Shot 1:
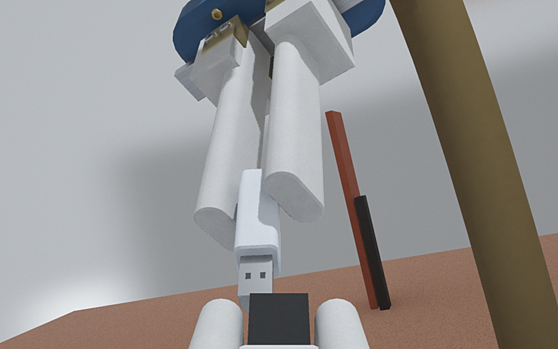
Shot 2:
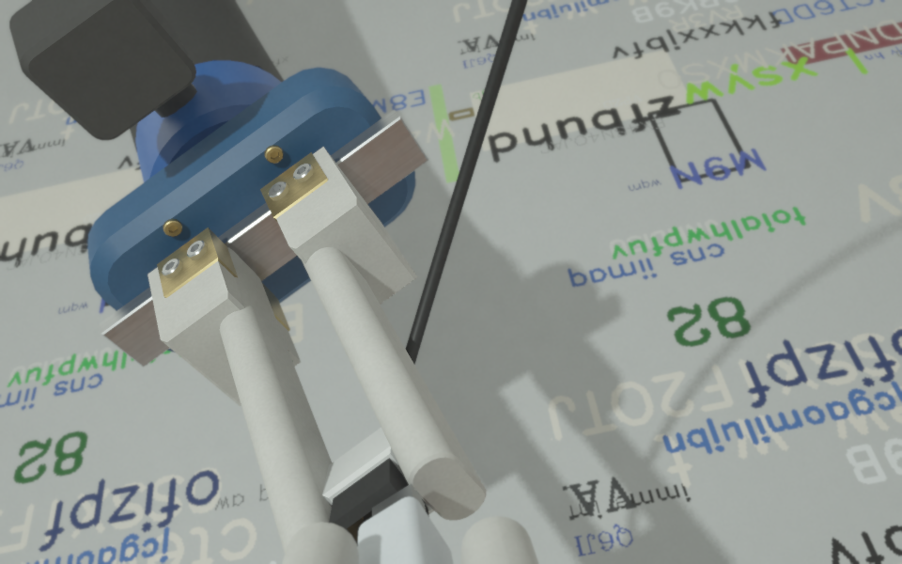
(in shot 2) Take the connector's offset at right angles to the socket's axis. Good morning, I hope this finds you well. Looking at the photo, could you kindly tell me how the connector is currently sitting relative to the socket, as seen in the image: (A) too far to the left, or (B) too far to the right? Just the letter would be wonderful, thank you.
B
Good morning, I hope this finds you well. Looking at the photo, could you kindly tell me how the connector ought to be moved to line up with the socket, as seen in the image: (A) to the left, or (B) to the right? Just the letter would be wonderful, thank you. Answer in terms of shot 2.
A
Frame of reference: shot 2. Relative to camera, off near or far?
Near
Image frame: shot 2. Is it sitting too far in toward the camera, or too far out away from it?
Too far in toward the camera
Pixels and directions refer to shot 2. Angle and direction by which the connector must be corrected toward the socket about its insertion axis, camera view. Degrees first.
4° counterclockwise
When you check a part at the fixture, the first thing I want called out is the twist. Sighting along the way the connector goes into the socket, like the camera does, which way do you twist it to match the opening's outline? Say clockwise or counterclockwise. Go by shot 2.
counterclockwise
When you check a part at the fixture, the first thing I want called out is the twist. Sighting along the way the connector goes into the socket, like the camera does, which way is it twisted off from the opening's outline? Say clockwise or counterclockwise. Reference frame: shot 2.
clockwise
